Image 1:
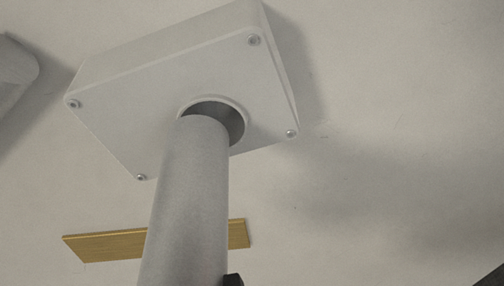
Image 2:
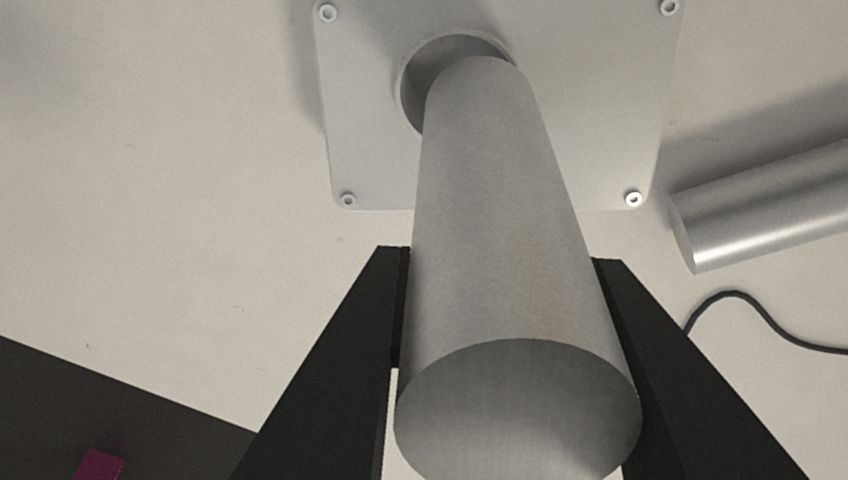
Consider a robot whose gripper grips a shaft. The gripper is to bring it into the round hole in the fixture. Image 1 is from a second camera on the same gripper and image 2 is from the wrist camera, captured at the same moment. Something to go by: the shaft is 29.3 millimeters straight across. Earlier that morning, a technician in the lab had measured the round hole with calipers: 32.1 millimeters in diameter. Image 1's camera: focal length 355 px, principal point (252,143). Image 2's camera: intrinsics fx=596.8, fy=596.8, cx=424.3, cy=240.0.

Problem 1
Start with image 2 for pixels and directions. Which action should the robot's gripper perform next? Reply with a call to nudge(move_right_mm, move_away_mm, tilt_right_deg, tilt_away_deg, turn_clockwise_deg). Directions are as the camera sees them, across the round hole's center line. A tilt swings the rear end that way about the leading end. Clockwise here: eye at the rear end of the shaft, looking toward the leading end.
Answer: nudge(-5.7, -2.6, 0, 0, 0)
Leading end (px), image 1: (198,138)
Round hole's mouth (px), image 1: (212,127)
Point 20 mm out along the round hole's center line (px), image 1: (210,156)
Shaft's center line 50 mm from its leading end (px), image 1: (188,231)
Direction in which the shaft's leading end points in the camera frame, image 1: [-0.04, -0.69, 0.72]
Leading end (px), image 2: (480,111)
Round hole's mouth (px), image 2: (457,93)
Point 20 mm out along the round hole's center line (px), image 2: (458,120)
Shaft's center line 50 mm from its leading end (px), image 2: (490,203)
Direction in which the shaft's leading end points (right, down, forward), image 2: [0.04, -0.54, 0.84]
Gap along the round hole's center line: 8.0 mm
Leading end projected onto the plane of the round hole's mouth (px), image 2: (478,100)
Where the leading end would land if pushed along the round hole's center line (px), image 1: (199,127)
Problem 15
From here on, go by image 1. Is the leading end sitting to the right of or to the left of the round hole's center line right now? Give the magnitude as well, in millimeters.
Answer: Left, 6.2 mm
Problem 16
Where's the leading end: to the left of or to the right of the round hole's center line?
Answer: Left
